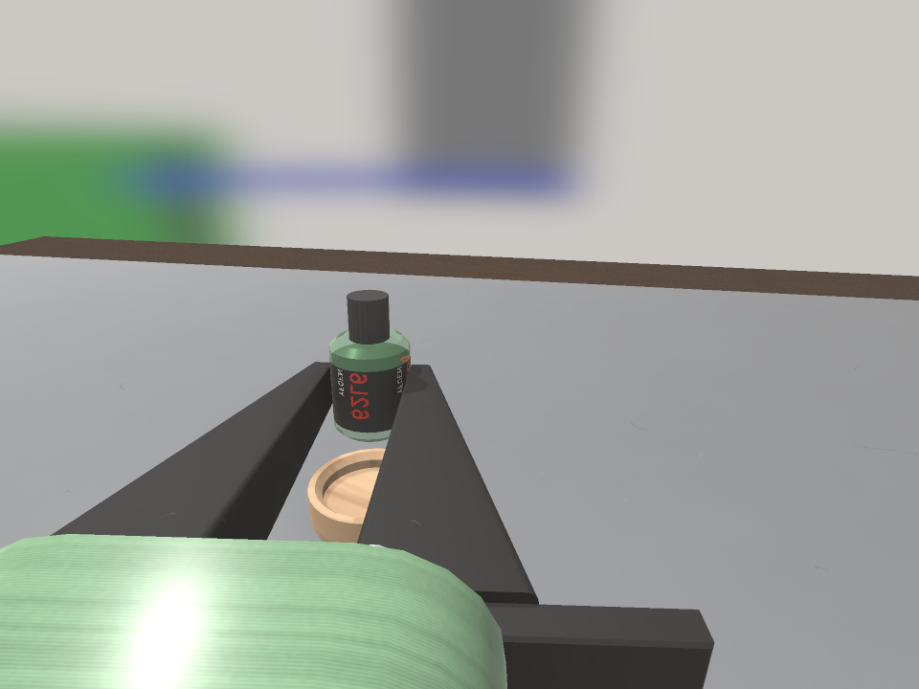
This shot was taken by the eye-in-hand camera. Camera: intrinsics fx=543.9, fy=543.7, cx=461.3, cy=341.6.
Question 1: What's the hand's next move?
It's lined up and straight, so slide it straight in.
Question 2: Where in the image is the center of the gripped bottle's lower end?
(373, 425)
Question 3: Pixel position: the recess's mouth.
(371, 481)
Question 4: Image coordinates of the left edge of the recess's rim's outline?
(321, 485)
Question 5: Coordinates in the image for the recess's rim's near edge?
(373, 512)
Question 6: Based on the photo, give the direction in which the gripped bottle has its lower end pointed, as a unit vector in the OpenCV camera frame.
[-0.02, 0.93, 0.36]
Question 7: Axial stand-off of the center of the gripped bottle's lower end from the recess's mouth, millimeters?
19 mm
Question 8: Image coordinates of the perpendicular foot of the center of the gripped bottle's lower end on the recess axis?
(369, 427)
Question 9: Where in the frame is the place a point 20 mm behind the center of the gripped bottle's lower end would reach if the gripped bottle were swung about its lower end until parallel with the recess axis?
(370, 362)
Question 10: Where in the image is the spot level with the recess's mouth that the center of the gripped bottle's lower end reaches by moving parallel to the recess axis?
(375, 479)
